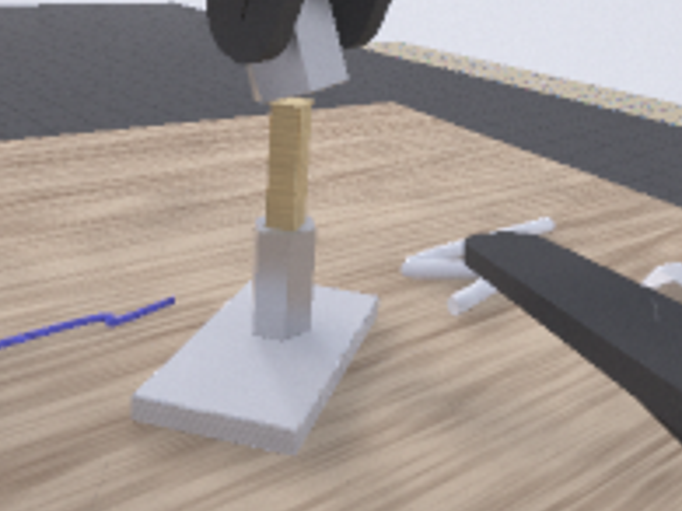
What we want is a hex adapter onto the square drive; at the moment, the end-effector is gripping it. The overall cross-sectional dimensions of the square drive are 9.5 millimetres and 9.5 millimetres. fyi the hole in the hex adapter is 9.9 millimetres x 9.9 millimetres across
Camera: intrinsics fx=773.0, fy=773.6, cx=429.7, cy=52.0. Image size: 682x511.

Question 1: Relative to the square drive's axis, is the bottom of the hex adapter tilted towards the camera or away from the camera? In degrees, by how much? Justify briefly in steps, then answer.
If it were straight, the hex adapter would be seen about 78° from end-on
It's seen about 86° from end-on
Its top leans 86 - 78 = 8° away from the camera, so its bottom points towards the camera
So: Towards, 8 degrees
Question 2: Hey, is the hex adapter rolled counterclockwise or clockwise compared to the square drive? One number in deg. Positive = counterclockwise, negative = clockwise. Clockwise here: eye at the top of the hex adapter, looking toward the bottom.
3
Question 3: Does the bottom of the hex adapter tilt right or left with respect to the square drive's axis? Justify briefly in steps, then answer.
Bottom at [301, 91]
10 mm back along its center line: [288, 41]
If it were straight, that would be at [304, 41]
The difference has a component of 15.4 px left
At about 5.26 px/mm, that's 15.4 / 5.26 = 2.9 mm
Its top leans asin(2.9 / 10) = 17° that way, so its bottom points right
So: Right
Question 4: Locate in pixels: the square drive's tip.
[291, 101]
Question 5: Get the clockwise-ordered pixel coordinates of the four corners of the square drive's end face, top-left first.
[270, 102], [283, 96], [313, 100], [301, 106]
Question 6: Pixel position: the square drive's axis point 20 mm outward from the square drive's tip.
[295, 33]
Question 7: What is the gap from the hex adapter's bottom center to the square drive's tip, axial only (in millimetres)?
19.4 mm
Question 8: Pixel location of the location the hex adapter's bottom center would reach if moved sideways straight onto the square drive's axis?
[295, 35]
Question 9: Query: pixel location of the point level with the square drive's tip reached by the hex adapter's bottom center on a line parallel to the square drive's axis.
[296, 187]
